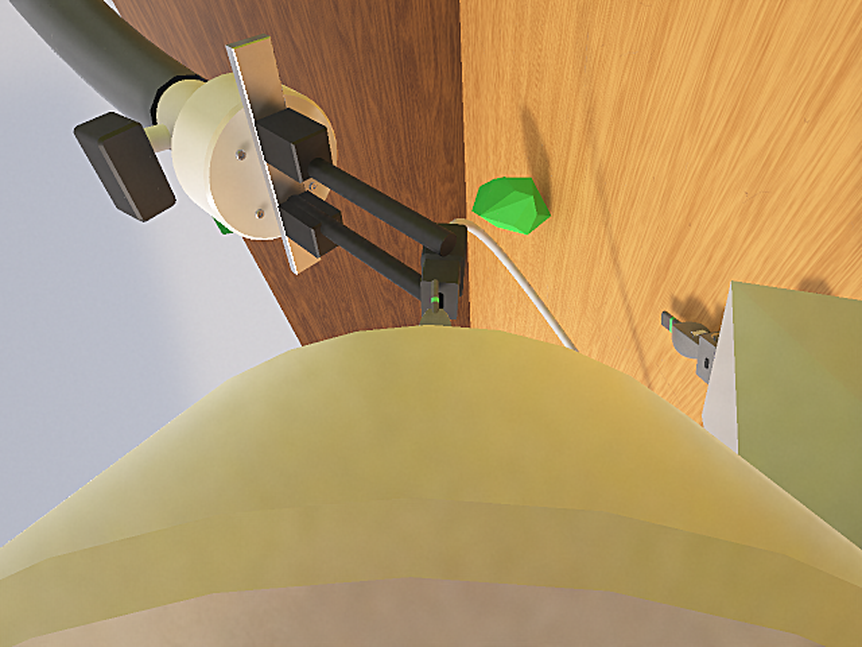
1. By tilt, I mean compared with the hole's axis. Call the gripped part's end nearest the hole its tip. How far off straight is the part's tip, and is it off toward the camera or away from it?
11.6°, toward the camera

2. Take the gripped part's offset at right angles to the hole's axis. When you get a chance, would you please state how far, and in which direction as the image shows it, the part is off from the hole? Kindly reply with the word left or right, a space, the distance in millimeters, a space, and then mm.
left 2.3 mm

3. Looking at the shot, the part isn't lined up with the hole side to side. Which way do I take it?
Right

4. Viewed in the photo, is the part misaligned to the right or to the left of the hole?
Left

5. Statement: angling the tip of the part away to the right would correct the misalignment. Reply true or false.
true

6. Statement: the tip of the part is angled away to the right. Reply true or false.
false

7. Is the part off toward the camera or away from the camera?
toward the camera

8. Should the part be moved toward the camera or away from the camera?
away from the camera
